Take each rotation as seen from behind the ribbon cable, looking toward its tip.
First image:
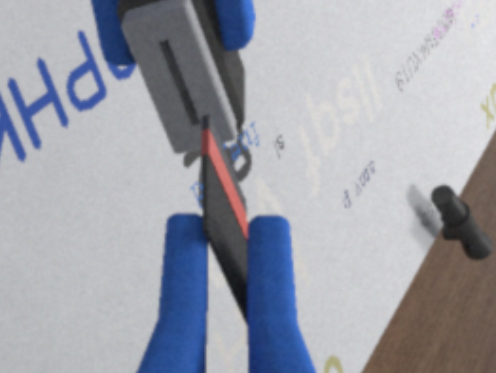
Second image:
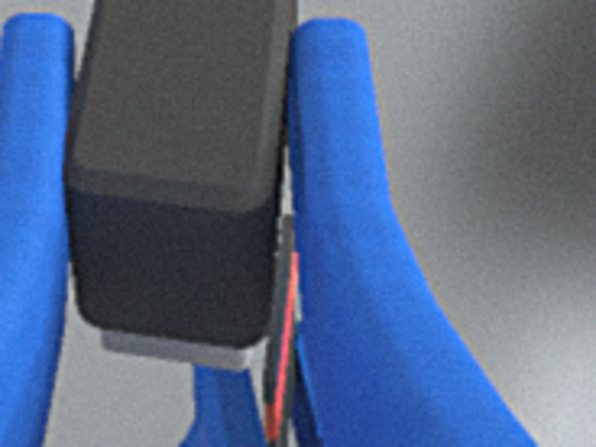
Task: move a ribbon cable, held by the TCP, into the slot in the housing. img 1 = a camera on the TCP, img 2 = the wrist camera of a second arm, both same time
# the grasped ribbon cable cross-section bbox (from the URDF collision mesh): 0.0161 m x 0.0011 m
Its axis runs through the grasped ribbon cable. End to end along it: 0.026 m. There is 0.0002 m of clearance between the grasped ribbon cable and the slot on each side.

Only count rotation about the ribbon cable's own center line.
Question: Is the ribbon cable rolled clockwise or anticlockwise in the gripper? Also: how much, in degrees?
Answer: 20° anticlockwise

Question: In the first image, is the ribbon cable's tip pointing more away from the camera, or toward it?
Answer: away
